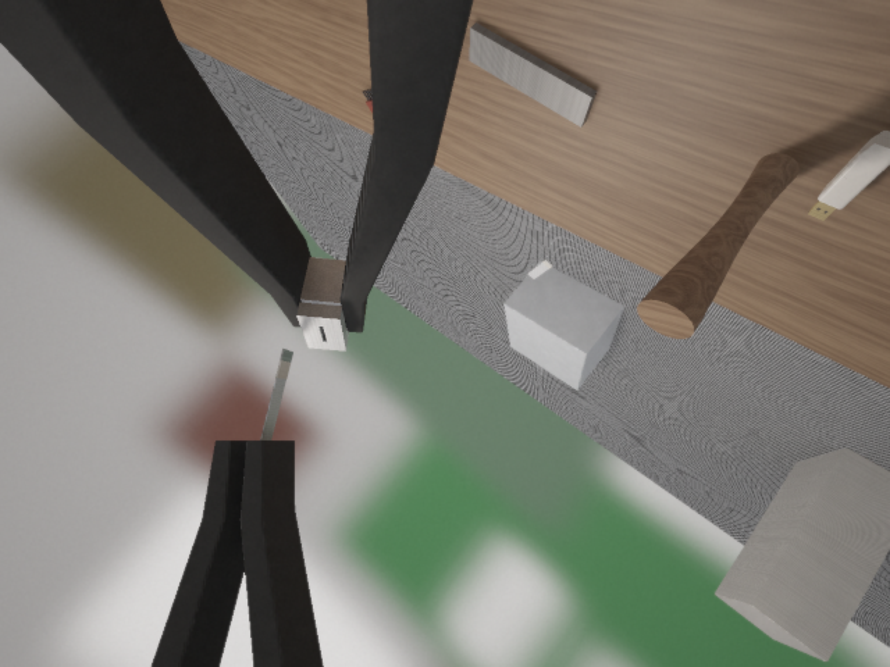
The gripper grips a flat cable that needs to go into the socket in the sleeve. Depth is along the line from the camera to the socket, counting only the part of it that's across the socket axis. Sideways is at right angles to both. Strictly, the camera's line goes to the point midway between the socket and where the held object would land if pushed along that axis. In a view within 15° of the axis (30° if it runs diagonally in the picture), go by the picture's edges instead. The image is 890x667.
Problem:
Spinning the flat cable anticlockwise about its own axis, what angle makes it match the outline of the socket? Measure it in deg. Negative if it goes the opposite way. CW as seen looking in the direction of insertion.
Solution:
-2

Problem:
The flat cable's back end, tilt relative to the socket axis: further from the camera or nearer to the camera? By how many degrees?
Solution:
22° further

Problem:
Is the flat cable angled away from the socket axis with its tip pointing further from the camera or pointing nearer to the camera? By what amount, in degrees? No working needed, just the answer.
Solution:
22° nearer

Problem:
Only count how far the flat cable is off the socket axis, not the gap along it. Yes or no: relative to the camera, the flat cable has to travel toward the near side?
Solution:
Yes

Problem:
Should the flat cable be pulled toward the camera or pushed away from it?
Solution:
pulled

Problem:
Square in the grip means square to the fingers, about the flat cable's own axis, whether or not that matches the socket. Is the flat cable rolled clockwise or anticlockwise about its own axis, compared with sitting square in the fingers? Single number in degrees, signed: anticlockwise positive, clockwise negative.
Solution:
-10
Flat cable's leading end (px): (288, 350)
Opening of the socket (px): (323, 334)
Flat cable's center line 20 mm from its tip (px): (274, 407)
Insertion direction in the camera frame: [0.05, -0.89, 0.45]
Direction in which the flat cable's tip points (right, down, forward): [0.20, -0.97, 0.11]
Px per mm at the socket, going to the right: 3.0
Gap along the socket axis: 4.2 mm
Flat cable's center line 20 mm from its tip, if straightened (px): (276, 405)
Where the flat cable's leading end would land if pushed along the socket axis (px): (290, 339)
